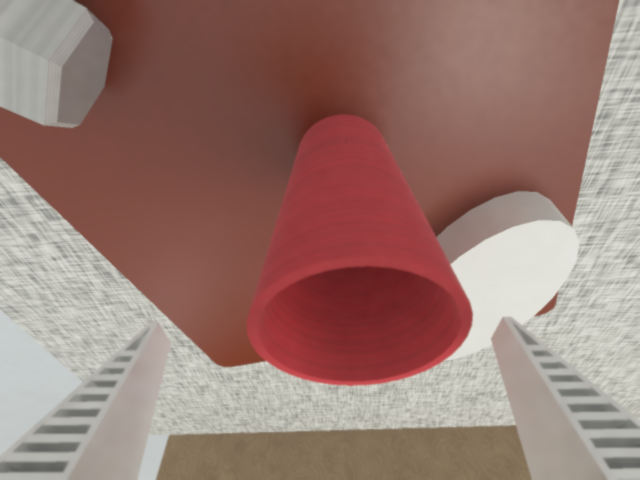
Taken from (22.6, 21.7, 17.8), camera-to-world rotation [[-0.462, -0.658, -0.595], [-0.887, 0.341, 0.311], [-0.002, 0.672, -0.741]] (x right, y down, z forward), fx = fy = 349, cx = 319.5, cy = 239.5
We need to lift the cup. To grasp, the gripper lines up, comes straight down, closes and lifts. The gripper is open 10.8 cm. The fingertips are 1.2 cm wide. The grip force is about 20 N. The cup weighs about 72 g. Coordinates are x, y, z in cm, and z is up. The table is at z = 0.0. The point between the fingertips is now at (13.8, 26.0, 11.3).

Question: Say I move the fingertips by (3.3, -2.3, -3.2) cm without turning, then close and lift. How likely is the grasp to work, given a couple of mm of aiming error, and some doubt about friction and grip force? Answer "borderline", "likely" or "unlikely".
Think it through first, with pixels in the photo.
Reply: Open fingertips: (176, 175) and (517, 167)
Their height above the table: 8.1 cm
Way in: clear.
The fingers overlap it by 3.4 cm from their tips.
They meet a corner or a slope.
That's too steep for friction to hold.
Answer: unlikely

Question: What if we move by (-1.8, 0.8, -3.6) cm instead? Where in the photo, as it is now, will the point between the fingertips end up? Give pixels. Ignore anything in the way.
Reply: (330, 284)

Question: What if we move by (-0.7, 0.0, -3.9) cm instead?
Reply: (335, 258)

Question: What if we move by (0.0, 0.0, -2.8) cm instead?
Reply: (327, 268)

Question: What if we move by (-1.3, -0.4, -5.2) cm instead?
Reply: (347, 243)
